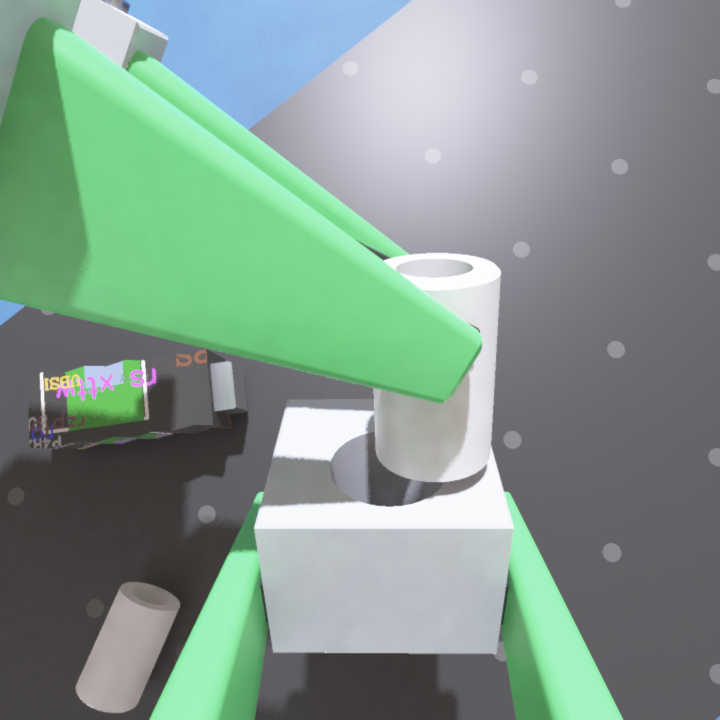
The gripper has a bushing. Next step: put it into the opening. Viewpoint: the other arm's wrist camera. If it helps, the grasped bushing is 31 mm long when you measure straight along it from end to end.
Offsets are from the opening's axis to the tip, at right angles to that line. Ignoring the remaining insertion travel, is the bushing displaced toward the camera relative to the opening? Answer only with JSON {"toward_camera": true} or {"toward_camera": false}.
{"toward_camera": false}
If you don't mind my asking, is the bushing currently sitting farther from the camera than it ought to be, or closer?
farther
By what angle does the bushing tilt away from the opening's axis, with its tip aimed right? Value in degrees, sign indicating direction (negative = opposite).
1
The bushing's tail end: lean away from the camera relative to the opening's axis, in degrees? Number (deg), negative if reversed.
5
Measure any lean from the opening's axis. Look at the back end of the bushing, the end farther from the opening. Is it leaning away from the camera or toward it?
Away
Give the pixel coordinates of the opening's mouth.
[388, 465]
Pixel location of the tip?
[432, 448]
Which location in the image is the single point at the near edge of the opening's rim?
[385, 506]
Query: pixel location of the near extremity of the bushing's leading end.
[433, 482]
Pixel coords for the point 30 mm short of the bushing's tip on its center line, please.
[434, 274]
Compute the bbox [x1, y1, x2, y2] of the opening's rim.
[329, 430, 448, 506]
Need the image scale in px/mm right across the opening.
5.9
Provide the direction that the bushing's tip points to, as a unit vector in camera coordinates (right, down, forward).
[0.04, 0.92, 0.40]
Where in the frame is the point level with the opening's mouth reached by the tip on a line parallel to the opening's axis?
[431, 461]
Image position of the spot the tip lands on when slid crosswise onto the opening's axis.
[388, 452]
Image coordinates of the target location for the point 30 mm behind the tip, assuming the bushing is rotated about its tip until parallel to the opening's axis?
[439, 279]
